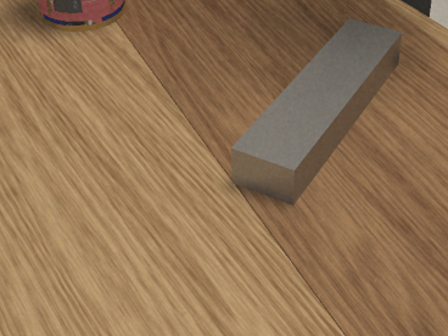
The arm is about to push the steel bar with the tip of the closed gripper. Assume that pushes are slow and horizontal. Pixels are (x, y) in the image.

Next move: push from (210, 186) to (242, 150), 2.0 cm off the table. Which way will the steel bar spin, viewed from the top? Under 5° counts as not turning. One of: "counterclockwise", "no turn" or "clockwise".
no turn
